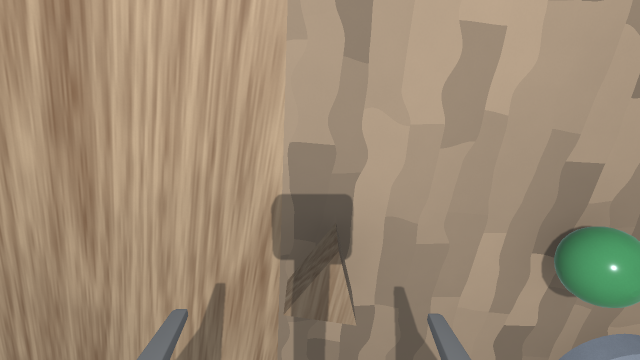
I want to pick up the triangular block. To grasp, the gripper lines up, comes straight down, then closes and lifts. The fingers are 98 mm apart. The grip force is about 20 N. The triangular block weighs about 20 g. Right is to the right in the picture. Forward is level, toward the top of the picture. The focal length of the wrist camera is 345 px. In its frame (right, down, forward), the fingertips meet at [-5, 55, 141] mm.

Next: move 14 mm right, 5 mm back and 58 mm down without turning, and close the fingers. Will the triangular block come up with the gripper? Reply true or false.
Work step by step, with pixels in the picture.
Open fingertips: [248, 241] and [420, 245]
Their height above the table: 18 mm
Way in: clear.
The fingers overlap it by 12 mm from their tips.
Width at the pads: 4 mm
Once gripped, the pads press on it about 25° from head-on.
Weight: about 20 g
Center of mass: [325, 281], 30 mm horizontally from the middle of where it's gripped
The pads can hold that.
Answer: true

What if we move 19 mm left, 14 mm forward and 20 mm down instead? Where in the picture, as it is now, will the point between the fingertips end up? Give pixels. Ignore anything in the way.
[265, 257]

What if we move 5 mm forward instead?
[308, 305]

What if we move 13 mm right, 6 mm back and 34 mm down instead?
[336, 272]

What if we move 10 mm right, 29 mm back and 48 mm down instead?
[327, 289]

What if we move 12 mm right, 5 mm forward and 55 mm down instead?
[332, 231]
